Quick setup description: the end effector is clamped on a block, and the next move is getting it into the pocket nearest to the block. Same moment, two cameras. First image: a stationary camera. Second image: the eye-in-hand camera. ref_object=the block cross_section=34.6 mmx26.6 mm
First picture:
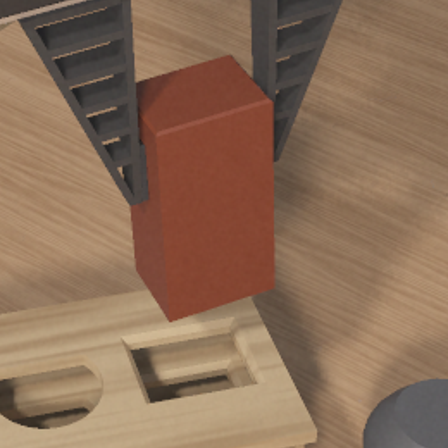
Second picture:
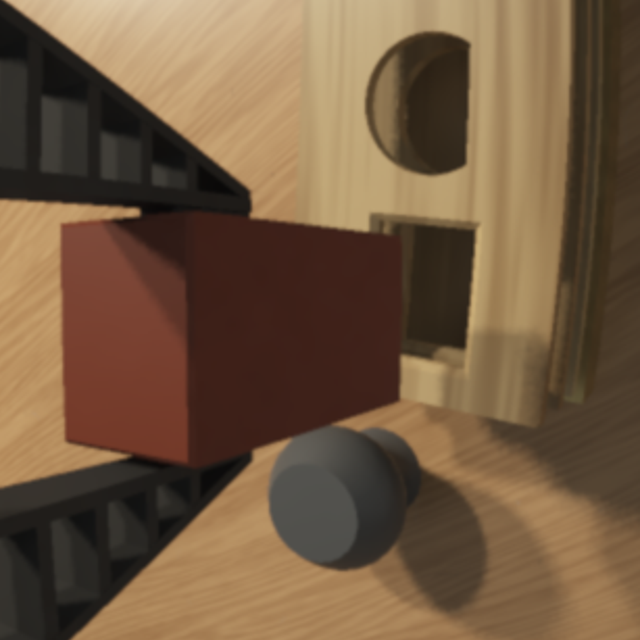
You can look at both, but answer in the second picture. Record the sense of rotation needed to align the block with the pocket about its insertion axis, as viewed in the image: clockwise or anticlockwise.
clockwise
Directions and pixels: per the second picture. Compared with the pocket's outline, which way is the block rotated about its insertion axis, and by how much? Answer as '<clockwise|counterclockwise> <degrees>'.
counterclockwise 7
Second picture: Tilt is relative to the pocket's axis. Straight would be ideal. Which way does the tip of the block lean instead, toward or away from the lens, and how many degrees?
Away from the lens, 3°
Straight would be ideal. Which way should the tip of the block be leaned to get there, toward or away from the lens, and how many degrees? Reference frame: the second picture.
Toward the lens, 3°
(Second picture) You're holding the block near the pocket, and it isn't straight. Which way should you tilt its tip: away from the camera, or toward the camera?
toward
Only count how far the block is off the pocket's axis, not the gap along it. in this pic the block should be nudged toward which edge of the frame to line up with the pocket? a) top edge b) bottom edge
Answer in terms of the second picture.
a
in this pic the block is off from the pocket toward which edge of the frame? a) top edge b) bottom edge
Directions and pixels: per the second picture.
b
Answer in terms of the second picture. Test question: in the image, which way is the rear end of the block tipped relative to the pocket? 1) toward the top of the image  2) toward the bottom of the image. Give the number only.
1
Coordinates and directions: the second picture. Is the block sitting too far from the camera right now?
Yes
